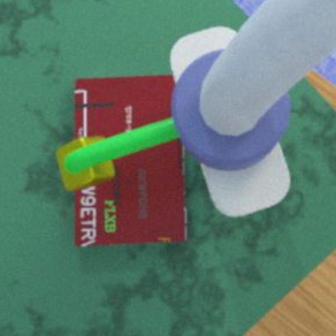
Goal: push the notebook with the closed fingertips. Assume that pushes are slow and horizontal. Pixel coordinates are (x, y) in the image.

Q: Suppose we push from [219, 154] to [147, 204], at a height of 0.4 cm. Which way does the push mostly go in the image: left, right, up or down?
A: left

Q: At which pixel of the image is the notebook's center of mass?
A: [129, 158]

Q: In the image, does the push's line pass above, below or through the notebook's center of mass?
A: Below it

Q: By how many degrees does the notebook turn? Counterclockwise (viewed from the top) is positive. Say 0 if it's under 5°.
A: -25
